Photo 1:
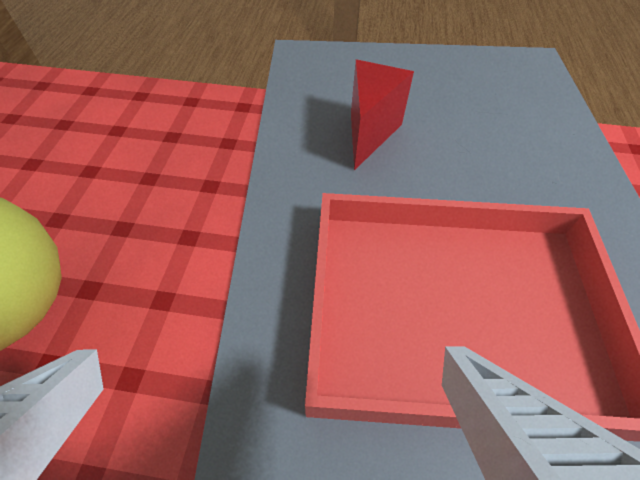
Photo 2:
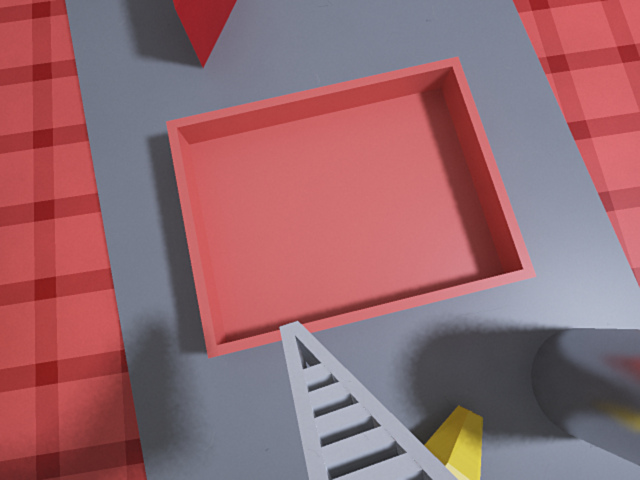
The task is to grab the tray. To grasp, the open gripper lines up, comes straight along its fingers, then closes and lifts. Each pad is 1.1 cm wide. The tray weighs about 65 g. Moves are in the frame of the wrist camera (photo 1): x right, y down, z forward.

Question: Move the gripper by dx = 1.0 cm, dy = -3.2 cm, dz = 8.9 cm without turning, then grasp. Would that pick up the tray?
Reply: Yes

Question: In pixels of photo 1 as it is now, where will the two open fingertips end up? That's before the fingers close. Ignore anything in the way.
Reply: (225, 239) and (405, 238)
